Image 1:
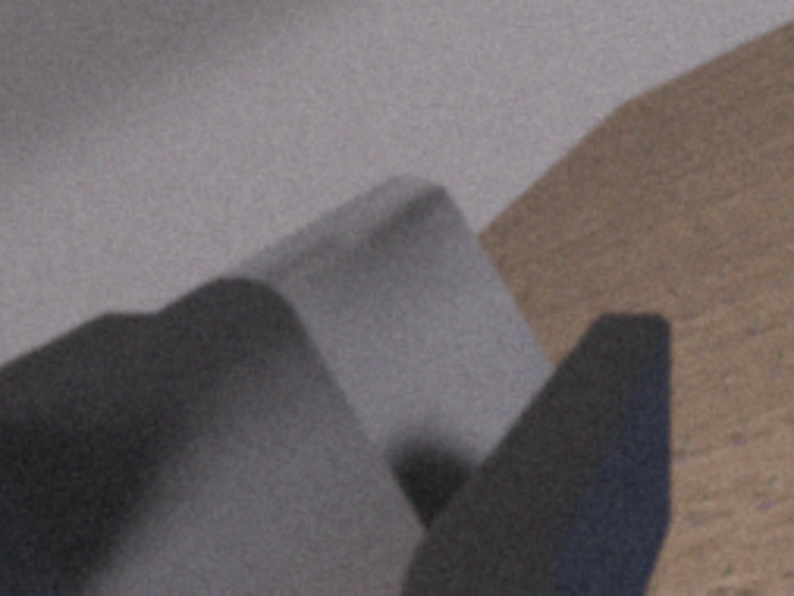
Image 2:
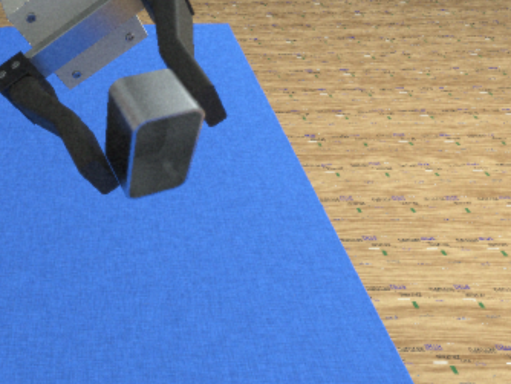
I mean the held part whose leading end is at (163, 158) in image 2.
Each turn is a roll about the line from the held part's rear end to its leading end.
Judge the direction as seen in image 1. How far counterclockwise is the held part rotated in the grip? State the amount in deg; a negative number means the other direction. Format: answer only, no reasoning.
31

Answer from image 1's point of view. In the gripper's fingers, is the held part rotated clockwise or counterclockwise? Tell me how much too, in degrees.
counterclockwise, 31°

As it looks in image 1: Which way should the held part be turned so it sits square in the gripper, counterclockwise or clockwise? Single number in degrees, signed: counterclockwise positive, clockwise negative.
-31

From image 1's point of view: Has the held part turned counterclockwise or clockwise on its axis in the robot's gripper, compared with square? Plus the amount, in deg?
counterclockwise, 31°
